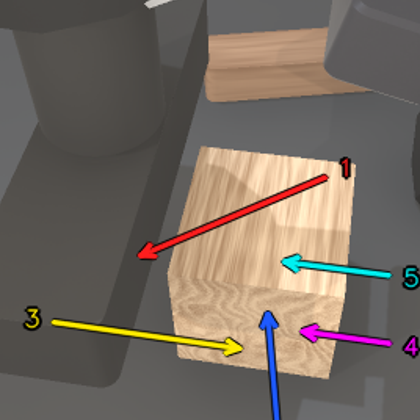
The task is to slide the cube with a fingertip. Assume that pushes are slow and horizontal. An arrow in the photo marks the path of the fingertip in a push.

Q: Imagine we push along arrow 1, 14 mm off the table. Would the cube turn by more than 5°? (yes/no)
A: yes
